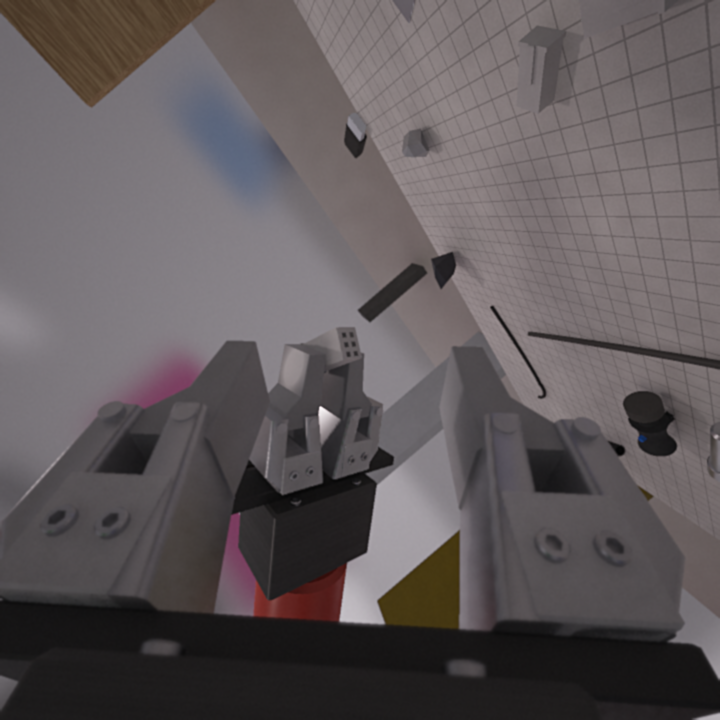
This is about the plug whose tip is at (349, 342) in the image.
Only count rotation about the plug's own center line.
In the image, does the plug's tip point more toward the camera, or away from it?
Toward
